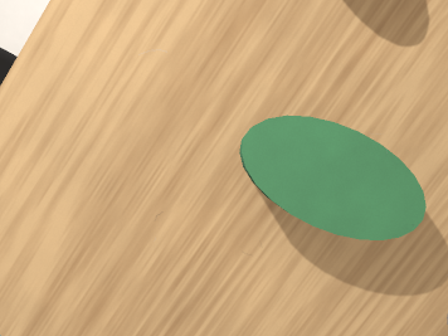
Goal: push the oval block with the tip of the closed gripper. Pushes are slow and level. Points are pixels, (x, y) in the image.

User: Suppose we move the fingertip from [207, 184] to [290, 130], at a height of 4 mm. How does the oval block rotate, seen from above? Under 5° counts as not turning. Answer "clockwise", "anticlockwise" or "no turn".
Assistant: clockwise
